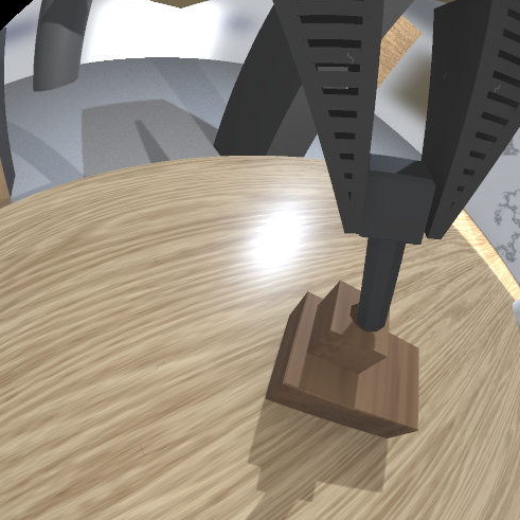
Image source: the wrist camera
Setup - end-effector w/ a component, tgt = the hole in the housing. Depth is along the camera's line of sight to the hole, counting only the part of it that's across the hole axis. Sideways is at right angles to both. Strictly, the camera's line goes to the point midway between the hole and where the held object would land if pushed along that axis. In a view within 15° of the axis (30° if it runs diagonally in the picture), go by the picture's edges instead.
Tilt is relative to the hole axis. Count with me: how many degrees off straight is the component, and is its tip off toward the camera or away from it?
15 degrees, away from the camera.
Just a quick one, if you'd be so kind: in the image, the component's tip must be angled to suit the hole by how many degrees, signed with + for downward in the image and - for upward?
-25°
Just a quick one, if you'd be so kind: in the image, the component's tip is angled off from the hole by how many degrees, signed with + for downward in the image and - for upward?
+25°
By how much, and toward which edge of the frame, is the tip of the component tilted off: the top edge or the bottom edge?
25° toward the bottom edge
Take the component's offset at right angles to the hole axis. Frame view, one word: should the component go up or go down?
up
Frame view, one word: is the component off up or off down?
down
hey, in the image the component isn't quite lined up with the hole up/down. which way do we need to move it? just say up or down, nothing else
up
